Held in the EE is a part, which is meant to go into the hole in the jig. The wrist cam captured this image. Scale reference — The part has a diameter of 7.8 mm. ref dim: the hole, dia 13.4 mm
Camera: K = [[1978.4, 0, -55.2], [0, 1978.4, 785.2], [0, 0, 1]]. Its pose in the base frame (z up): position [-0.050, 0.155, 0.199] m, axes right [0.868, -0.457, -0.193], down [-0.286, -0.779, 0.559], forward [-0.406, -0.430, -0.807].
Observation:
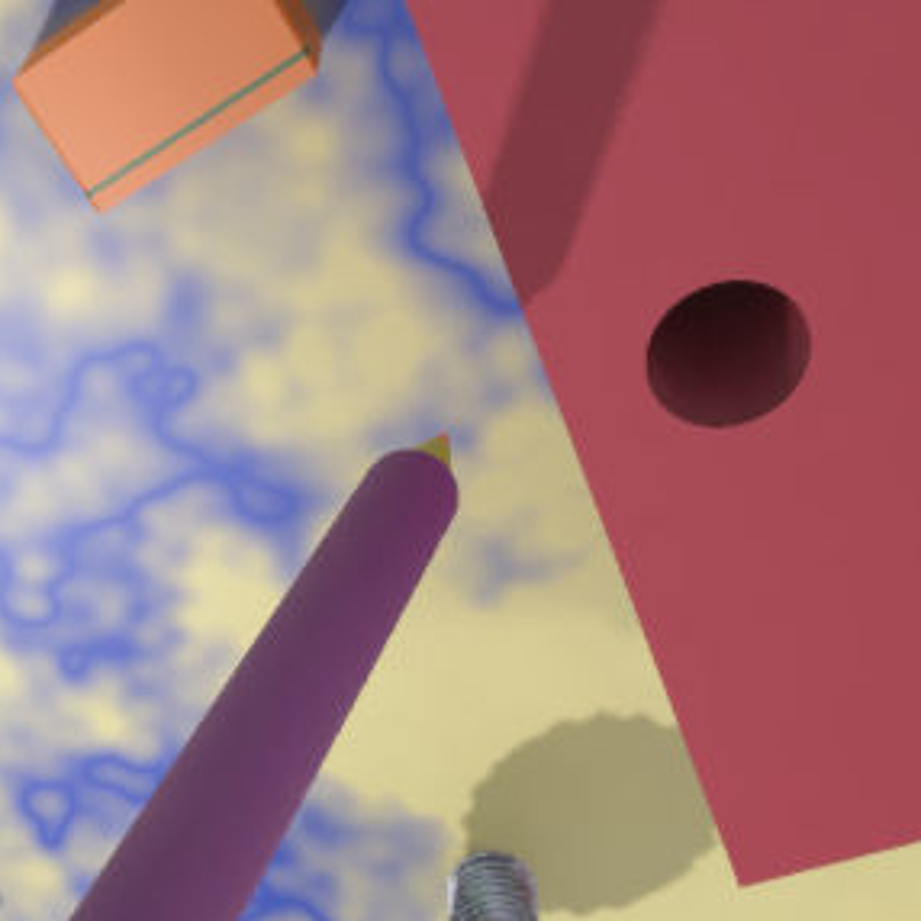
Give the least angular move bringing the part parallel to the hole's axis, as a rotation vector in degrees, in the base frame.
[9, 9, 0]

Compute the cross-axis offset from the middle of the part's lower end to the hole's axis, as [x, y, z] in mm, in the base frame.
[23.2, -5.5, 0.0]

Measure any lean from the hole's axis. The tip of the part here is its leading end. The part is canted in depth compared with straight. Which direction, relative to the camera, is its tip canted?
Away from the camera

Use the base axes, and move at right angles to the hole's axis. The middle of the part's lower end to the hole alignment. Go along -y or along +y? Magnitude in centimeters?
0.5 cm -y

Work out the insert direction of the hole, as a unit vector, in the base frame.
[0.00, 0.00, -1.00]
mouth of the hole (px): (727, 355)
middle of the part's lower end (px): (444, 437)
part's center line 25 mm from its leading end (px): (381, 542)
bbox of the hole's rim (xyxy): [645, 280, 810, 427]
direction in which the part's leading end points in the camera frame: [0.39, -0.46, 0.80]
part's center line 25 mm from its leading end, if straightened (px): (448, 574)
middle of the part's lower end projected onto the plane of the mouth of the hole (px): (443, 399)
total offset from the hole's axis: 2.4 cm
